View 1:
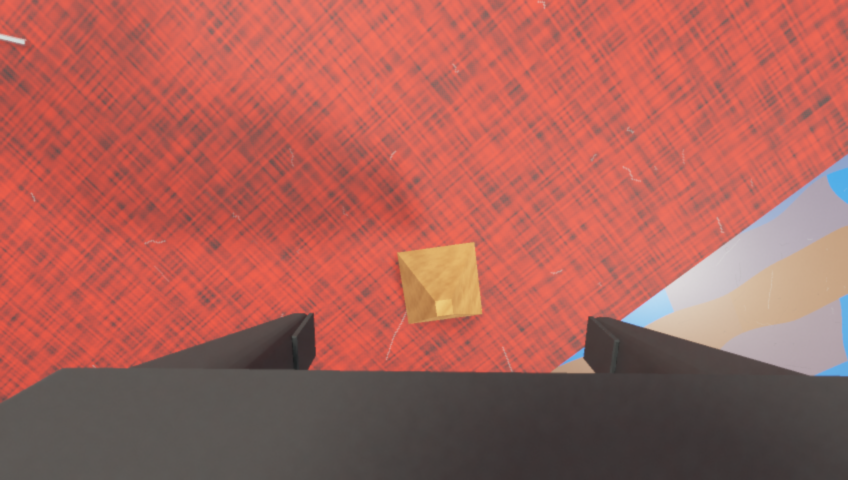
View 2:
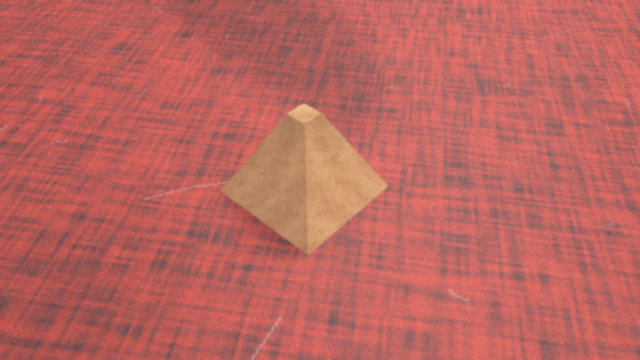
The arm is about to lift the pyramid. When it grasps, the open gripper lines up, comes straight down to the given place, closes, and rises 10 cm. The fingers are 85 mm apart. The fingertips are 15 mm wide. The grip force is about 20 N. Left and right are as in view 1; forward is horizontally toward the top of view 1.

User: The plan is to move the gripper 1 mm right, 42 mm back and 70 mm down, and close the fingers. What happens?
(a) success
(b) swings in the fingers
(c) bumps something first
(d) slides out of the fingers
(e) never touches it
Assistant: e
